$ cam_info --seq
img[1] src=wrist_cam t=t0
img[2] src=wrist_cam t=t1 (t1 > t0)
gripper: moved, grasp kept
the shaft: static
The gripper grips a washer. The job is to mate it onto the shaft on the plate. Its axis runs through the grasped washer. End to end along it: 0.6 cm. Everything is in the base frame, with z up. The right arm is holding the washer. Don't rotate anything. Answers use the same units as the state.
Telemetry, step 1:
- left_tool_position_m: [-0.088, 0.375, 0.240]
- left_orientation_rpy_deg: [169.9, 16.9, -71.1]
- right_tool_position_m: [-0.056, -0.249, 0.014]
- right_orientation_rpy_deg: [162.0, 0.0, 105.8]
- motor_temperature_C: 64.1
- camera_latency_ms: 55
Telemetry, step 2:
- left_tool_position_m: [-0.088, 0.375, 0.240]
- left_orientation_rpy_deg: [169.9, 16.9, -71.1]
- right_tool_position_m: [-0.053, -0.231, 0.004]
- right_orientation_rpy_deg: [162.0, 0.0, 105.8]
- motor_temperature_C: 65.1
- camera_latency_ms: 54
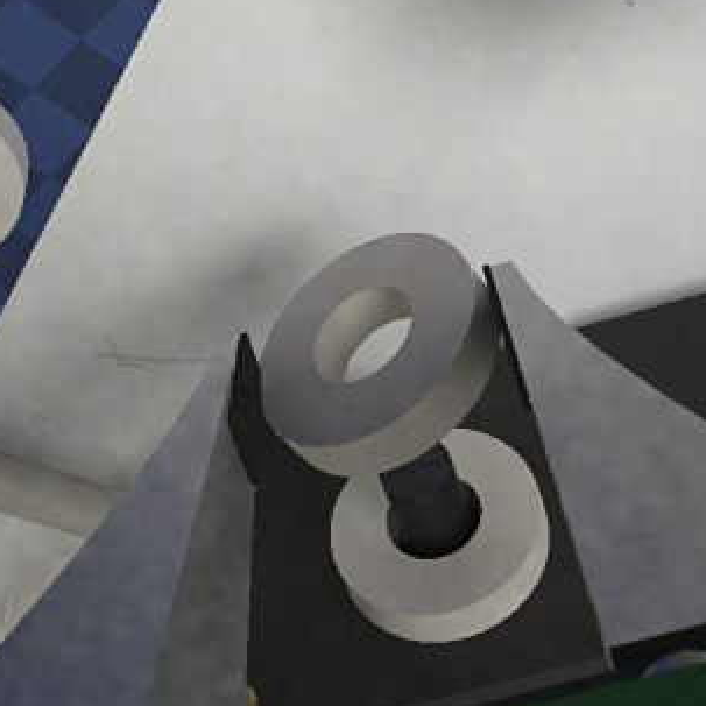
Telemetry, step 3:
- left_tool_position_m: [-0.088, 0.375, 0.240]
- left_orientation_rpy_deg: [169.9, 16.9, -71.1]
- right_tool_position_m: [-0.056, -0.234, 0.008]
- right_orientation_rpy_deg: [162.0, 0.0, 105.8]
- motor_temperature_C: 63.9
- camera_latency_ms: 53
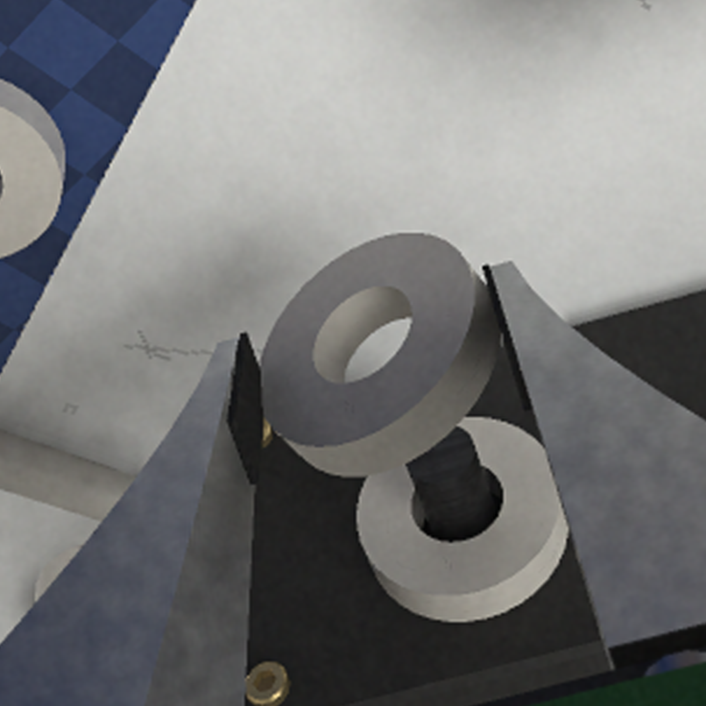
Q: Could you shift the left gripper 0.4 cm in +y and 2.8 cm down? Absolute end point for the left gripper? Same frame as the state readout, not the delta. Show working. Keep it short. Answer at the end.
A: Now at [-0.088, 0.375, 0.240]
Move by [0.000, 0.004, -0.028]
x: -0.088 + 0.000 = -0.088
y: 0.375 + 0.004 = 0.379
z: 0.240 - 0.028 = 0.212
Final answer: [-0.088, 0.379, 0.212]
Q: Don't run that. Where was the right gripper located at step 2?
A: [-0.053, -0.231, 0.004]
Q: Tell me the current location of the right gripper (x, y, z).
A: [-0.056, -0.234, 0.008]
